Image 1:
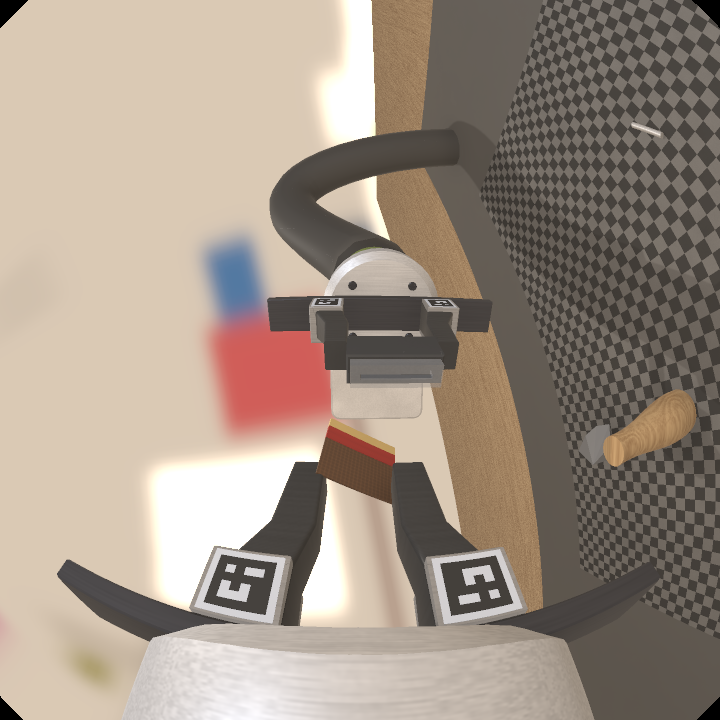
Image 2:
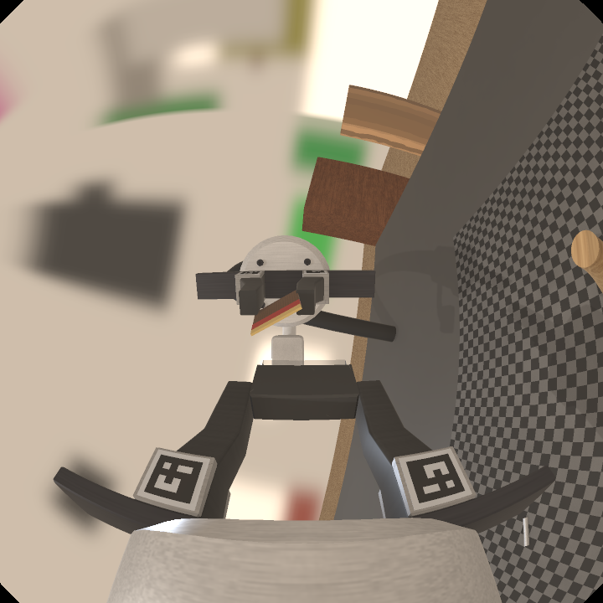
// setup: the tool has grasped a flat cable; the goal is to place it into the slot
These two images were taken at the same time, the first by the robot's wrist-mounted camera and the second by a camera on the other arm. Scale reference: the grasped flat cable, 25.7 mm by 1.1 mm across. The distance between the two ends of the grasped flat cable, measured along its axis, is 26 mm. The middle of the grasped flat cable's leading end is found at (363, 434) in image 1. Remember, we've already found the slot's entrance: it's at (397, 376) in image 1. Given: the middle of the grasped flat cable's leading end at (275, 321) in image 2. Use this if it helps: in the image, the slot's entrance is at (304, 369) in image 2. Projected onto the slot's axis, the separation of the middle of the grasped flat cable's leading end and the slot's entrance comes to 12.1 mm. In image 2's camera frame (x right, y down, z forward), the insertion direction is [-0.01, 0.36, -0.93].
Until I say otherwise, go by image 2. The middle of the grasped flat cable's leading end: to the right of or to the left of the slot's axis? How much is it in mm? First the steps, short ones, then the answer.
Leading end at (275, 321), slot at (304, 369)
Gap along the axis ≈ 12.1 mm
Pushed straight in, it lands at (272, 335)
Its miss has a component of 34.8 px left
Scale that way ≈ 2.48 px/mm
Offset = 34.8 / 2.48 = 14.0 mm
Final answer: 14.0 mm left
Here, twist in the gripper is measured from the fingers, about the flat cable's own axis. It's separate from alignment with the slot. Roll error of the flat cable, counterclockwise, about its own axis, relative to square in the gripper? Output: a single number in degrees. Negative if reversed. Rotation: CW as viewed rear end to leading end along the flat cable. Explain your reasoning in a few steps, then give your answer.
Across its leading end, its midline runs from (251, 335) to (301, 307)
Square in the fingers, that would run from (246, 322) to (305, 320)
So it's rolled about 28° clockwise
Final answer: -28
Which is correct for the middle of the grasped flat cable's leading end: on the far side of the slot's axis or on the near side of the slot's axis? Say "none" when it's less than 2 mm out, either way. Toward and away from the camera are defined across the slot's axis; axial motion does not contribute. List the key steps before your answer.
Leading end at (275, 321), slot at (304, 369)
Gap along the axis ≈ 12.1 mm
Pushed straight in, it lands at (272, 335)
Its miss has a component of 31.4 px to the near side
Scale that way ≈ 2.08 px/mm
Offset = 31.4 / 2.08 = 15.1 mm
Final answer: near side
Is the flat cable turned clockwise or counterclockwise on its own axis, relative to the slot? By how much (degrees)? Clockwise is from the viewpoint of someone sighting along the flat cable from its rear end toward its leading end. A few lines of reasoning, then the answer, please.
Across its leading end, its midline runs from (251, 335) to (301, 307)
Matched to the slot, that would run from (246, 322) to (305, 320)
So it's rolled about 28° clockwise
Final answer: 28 degrees clockwise
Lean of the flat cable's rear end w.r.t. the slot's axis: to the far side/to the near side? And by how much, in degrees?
1 degree to the far side
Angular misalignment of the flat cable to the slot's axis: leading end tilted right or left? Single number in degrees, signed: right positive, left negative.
5
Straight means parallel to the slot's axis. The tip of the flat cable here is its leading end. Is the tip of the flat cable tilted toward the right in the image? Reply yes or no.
yes
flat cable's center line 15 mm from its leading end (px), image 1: (359, 464)
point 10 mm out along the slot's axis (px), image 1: (400, 391)
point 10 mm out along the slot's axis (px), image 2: (304, 356)
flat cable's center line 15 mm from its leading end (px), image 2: (275, 309)
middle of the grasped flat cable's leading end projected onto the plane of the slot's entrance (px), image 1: (362, 414)
